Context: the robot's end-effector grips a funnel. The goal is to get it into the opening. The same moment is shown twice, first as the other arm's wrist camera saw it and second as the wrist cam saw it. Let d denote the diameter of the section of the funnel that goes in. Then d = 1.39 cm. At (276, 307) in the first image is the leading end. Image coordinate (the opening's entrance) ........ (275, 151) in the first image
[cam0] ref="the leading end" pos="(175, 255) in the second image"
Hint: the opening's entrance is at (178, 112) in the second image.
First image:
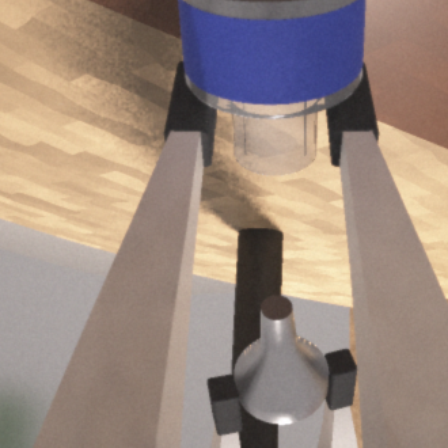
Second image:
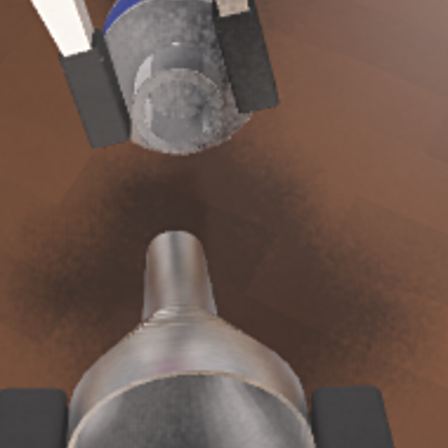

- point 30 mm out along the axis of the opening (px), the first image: (277, 230)
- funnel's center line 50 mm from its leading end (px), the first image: (281, 375)
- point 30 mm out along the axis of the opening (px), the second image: (177, 160)
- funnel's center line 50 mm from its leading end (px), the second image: (188, 430)
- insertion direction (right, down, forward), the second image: [-0.02, -0.54, 0.84]
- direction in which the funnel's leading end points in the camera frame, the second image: [-0.07, -0.61, 0.79]
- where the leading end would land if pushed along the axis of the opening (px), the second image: (177, 122)
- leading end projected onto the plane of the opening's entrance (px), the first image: (272, 146)

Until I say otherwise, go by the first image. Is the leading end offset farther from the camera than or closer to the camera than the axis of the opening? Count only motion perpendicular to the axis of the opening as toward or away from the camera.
farther

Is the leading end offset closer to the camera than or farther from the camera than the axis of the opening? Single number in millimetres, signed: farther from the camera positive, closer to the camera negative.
2.6

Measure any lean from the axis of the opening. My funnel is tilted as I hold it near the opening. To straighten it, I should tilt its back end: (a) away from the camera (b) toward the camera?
b

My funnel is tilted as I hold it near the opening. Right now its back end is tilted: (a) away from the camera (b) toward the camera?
a

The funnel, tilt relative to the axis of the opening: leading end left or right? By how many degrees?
left, 1°

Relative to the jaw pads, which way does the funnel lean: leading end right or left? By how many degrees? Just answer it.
left, 3°
